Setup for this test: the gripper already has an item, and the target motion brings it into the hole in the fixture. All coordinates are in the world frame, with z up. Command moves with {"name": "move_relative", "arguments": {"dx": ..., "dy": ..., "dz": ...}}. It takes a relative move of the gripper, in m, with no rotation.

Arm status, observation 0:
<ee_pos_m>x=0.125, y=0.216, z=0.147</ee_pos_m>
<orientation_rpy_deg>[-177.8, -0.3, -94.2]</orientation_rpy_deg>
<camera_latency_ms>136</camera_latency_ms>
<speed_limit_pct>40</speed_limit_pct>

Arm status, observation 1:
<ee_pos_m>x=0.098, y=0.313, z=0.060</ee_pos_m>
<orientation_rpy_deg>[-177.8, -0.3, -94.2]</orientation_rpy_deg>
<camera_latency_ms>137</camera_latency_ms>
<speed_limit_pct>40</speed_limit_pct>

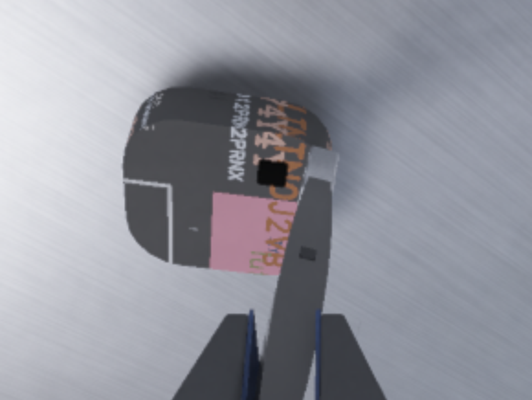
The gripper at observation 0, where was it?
x=0.125, y=0.216, z=0.147
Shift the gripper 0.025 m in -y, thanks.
{"name": "move_relative", "arguments": {"dx": 0.000, "dy": -0.025, "dz": 0.000}}
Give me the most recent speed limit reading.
40%
